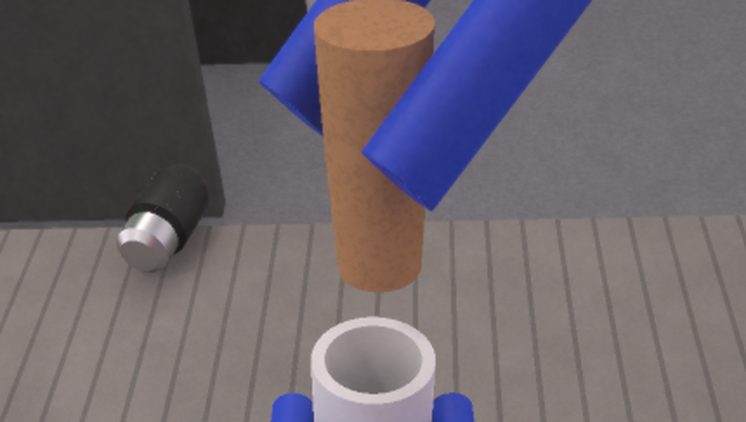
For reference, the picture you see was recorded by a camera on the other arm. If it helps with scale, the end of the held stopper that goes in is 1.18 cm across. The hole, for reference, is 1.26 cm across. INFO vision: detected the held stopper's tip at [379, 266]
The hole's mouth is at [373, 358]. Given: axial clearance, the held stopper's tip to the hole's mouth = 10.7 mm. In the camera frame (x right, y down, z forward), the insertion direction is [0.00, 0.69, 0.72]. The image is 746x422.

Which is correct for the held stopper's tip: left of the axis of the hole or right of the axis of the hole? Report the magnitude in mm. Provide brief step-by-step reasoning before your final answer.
Tip at [379, 266], hole at [373, 358]
Gap along the axis ≈ 10.7 mm
Pushed straight in, it lands at [378, 330]
Its miss has a component of 5.0 px right
Scale that way ≈ 7.66 px/mm
Offset = 5.0 / 7.66 = 0.7 mm
Answer: Right, 0.7 mm

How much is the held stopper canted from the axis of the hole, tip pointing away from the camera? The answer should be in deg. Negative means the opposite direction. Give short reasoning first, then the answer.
If it were straight, the held stopper would be seen about 51° from end-on
It's seen about 53° from end-on
Its rear end leans 53 - 51 = 2° farther from the camera, so its tip points closer to the camera
Answer: -2

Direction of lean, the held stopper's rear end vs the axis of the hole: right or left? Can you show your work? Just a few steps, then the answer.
Tip at [379, 266]
30 mm back along its center line: [374, 33]
If it were straight, that would be at [383, 38]
The difference has a component of 8.8 px left
At about 9.63 px/mm, that's 8.8 / 9.63 = 0.9 mm
Its rear end leans asin(0.9 / 30) = 2° that way, so its tip points right
Answer: Left

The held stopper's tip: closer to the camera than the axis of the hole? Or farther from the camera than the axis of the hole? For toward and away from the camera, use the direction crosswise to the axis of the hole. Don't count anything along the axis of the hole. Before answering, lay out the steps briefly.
Tip at [379, 266], hole at [373, 358]
Gap along the axis ≈ 10.7 mm
Pushed straight in, it lands at [378, 330]
Its miss has a component of 28.5 px farther from the camera
Scale that way ≈ 5.26 px/mm
Offset = 28.5 / 5.26 = 5.4 mm
Answer: Farther
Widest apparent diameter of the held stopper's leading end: 83 px
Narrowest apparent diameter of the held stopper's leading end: 50 px
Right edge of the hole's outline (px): [422, 359]
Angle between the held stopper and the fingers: 51°
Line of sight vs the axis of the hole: 46°
